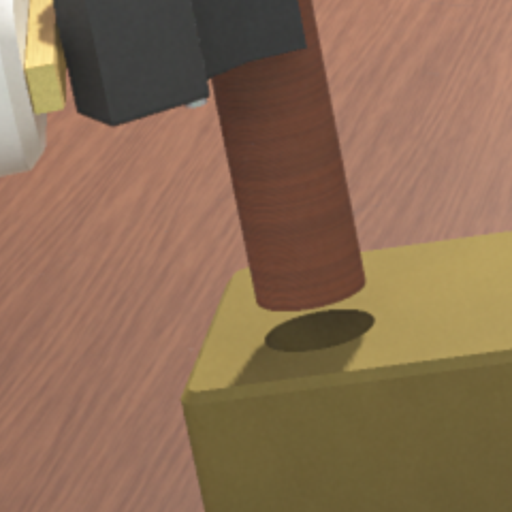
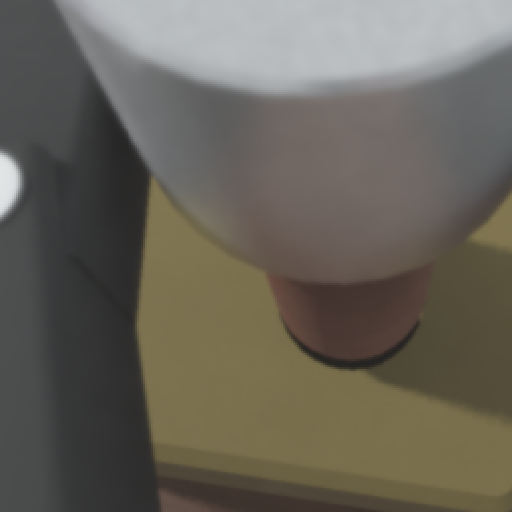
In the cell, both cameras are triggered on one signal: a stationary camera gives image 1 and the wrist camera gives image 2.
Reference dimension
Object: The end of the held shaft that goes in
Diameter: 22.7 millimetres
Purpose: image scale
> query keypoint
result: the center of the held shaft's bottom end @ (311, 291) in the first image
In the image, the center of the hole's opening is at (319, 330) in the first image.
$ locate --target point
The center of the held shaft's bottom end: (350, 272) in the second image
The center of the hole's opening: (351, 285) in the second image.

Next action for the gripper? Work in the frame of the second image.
It's lined up and straight, so push it straight in.
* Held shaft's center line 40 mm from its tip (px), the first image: (274, 104)
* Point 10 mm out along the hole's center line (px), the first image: (310, 284)
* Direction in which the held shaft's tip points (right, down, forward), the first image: [0.17, 0.94, 0.31]
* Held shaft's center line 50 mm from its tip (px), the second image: (343, 146)
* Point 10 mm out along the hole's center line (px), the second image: (350, 268)
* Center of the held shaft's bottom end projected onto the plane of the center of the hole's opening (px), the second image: (351, 286)
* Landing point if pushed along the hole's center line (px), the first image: (318, 330)

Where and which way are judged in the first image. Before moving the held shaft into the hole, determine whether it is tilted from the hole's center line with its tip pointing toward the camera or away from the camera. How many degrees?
0 deg
